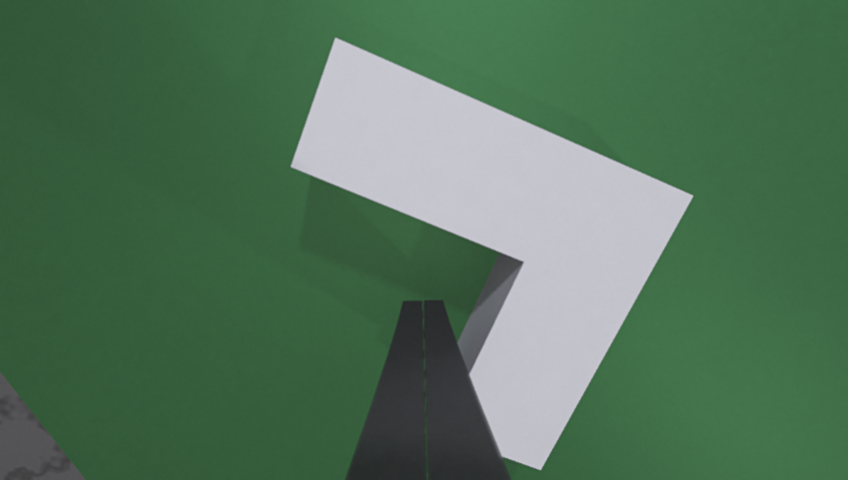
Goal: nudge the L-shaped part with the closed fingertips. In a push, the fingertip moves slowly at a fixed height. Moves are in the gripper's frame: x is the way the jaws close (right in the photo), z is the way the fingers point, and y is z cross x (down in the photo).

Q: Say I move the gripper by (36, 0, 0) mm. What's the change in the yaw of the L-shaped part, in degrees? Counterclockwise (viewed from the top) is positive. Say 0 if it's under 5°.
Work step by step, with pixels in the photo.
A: The push goes from (423, 330) to (563, 328).
In the photo, it goes mostly right.
The center of mass is at (501, 244).
The push's line passes below the center of mass.
Pushing right, below the center of mass, turns it counterclockwise.
Answer: 32
